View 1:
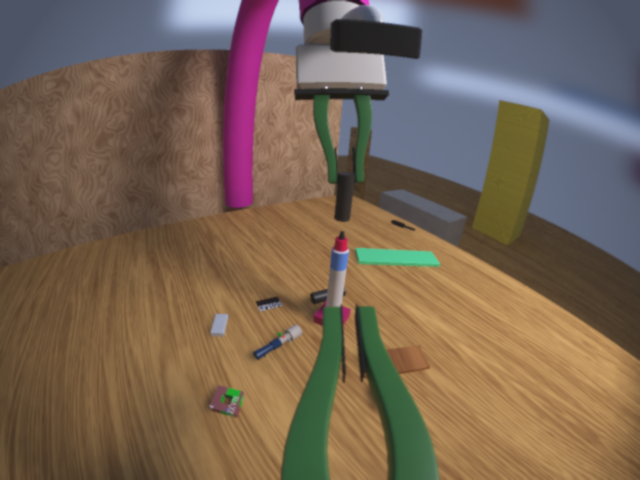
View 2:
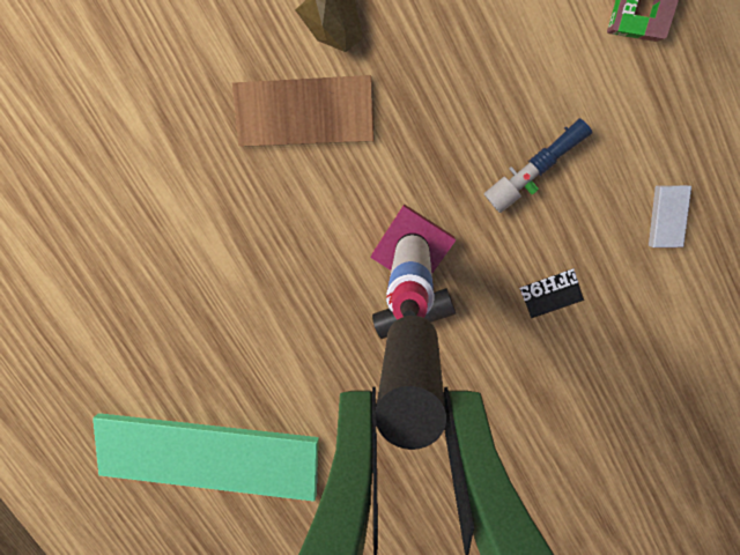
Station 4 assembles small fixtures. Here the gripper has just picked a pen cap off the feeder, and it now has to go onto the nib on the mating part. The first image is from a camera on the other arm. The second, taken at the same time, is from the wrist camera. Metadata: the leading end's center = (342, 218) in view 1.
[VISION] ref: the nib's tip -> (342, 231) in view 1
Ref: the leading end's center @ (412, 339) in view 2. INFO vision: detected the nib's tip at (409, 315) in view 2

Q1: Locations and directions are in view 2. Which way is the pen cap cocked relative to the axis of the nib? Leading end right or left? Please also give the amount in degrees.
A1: 0°

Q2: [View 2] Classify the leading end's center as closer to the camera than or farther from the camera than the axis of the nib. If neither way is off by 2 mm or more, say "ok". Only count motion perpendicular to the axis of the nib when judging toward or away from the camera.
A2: Farther

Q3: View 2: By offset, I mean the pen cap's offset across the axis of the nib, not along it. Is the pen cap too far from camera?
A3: Yes
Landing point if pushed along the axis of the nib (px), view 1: (340, 230)
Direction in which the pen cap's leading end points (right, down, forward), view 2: [0.10, -0.26, 0.96]
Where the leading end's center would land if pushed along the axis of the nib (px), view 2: (412, 324)
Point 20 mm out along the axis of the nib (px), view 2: (408, 337)
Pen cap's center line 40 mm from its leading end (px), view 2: (410, 402)
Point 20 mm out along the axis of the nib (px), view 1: (344, 213)
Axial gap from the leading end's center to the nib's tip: 13.0 mm
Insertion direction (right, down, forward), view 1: [-0.08, 0.88, 0.46]

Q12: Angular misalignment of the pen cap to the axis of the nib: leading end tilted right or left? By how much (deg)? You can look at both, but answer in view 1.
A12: 0°

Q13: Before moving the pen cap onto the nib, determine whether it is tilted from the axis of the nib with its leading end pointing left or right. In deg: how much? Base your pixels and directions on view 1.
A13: 0°
